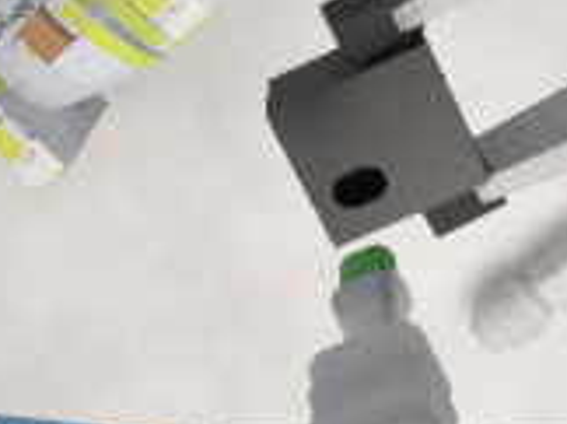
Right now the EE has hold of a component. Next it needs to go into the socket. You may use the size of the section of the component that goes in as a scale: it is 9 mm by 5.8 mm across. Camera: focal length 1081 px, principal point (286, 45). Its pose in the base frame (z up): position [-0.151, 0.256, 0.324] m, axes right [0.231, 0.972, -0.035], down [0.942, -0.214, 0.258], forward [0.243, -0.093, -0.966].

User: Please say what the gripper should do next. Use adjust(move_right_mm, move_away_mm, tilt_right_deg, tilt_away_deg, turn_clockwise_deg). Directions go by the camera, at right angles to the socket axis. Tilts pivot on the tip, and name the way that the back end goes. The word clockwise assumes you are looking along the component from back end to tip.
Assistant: adjust(0.3, 0.1, 0, 0, 0)

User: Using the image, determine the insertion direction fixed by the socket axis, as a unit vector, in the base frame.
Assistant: [-0.04, -0.01, -1.00]

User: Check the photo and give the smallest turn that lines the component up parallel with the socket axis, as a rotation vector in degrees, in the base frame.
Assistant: [0, 0, 0]

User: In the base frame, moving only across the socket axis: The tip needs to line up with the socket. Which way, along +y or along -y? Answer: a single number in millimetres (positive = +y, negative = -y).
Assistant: 0

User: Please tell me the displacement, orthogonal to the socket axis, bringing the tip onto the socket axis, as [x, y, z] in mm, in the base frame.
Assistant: [0.1, 0.2, 0.0]

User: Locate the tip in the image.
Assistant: (367, 264)

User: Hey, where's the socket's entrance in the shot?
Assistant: (359, 187)

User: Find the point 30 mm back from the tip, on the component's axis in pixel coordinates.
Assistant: (380, 380)

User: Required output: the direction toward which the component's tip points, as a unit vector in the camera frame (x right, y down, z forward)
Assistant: [0.02, -0.29, 0.96]

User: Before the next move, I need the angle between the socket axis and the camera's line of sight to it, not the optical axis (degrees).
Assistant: 25 deg

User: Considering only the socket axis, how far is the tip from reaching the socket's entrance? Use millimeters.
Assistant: 28 mm

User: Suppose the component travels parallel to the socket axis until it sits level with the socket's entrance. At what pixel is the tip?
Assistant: (358, 187)

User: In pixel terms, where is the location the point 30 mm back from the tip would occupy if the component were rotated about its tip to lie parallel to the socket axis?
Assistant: (380, 380)

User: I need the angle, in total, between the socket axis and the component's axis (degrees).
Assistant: 0 deg
